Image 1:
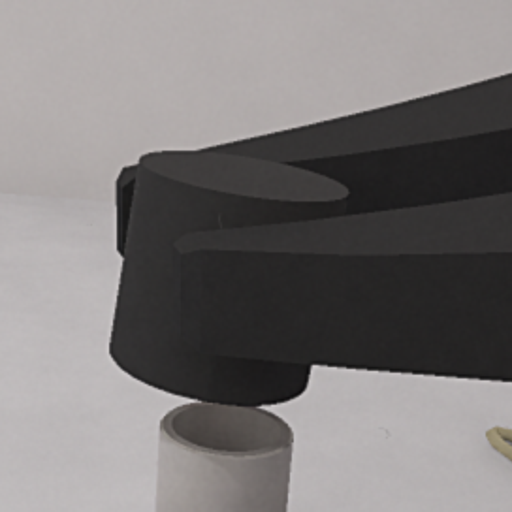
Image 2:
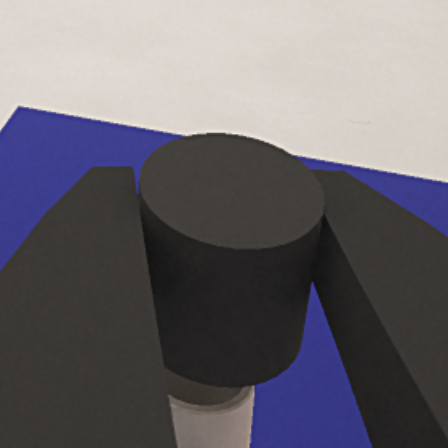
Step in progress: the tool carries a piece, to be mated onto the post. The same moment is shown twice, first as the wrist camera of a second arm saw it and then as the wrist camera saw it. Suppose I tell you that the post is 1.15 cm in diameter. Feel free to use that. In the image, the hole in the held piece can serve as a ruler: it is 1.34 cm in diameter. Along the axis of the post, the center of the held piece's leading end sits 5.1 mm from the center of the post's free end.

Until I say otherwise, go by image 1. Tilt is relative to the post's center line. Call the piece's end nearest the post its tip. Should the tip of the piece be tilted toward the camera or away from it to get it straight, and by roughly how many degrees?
Away from the camera, 2.7°

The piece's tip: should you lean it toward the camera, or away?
away

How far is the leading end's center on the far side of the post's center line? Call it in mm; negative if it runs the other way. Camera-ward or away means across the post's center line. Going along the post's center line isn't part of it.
1.1

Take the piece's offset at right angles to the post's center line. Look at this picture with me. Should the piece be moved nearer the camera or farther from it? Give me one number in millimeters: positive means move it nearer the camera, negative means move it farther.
+1.1 mm

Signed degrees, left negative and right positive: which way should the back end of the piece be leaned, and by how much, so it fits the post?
-6.3°

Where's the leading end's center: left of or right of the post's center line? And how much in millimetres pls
2.0 mm left

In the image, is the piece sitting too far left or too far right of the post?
Left
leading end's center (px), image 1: (206, 366)
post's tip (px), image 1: (226, 427)
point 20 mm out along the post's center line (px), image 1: (242, 205)
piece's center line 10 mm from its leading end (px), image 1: (227, 257)
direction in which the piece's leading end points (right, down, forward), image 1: [-0.12, 0.95, 0.30]
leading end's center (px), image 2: (215, 321)
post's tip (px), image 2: (197, 371)
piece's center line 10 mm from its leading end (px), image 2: (223, 245)
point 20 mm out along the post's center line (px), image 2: (208, 203)
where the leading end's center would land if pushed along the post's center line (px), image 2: (212, 361)
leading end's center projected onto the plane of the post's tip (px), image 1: (203, 419)

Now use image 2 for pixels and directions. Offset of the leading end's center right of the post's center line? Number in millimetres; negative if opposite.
1.4

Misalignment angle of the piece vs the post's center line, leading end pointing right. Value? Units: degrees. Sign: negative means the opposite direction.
-1.7

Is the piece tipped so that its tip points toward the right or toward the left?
Its tip points toward the left.
